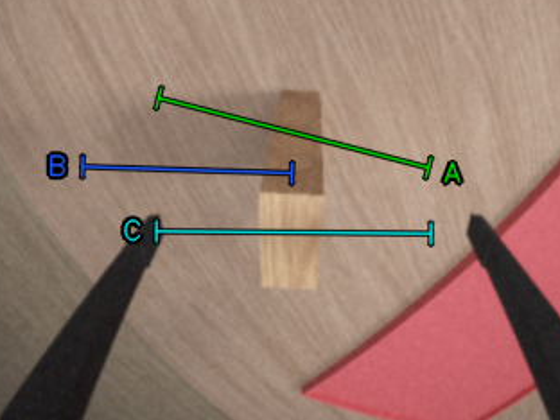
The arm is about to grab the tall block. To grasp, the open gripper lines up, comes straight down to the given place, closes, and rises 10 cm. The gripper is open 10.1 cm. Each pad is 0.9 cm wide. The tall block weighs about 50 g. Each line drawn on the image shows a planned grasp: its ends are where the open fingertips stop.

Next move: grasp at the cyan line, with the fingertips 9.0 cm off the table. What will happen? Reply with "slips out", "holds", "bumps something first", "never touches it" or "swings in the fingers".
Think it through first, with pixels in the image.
Open fingertips: (156, 231) and (430, 233)
Way in: clear.
The fingers overlap it by 0.7 cm from their tips.
Width at the pads: 2.0 cm
Once gripped, the pads press on it head-on.
Weight: about 50 g
Center of mass: (295, 173), 0.2 cm horizontally from the middle of where it's gripped
The pads can hold that.
Answer: holds
